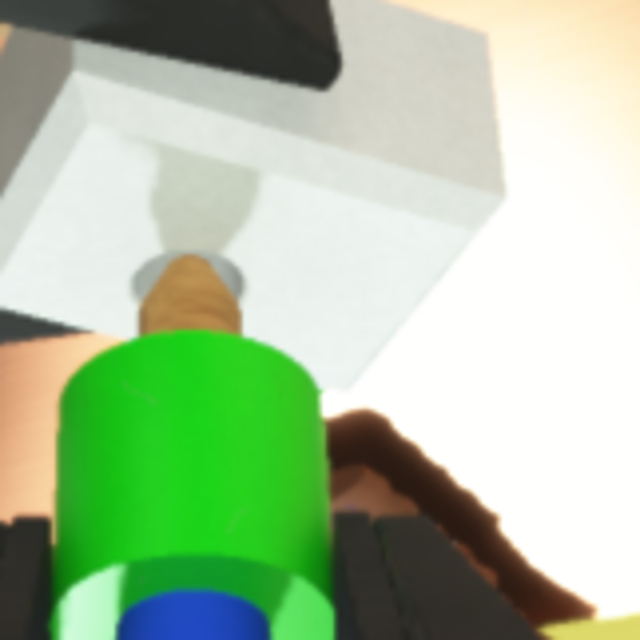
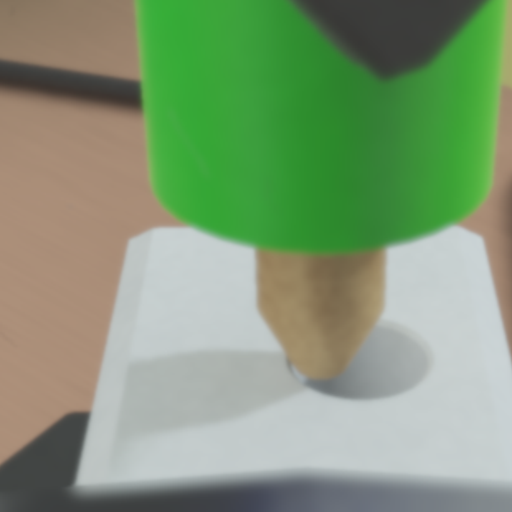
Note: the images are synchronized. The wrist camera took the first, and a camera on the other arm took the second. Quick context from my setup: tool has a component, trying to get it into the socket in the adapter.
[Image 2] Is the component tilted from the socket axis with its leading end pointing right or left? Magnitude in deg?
0°
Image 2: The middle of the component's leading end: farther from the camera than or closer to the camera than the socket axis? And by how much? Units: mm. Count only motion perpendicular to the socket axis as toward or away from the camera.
Closer, 0.9 mm
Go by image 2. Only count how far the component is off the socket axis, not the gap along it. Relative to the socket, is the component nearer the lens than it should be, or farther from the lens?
Nearer
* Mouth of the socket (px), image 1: [189, 288]
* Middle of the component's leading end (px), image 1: [189, 268]
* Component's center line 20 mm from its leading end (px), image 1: [192, 547]
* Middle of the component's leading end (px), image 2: [320, 363]
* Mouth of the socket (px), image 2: [359, 356]
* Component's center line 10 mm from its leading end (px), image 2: [320, 183]
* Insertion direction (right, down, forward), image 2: [0.01, 0.82, 0.57]
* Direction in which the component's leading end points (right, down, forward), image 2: [0.01, 0.82, 0.57]
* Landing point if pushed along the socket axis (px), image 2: [320, 366]
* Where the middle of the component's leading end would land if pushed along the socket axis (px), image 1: [189, 266]
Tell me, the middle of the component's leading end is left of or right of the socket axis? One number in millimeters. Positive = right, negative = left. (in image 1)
0.0
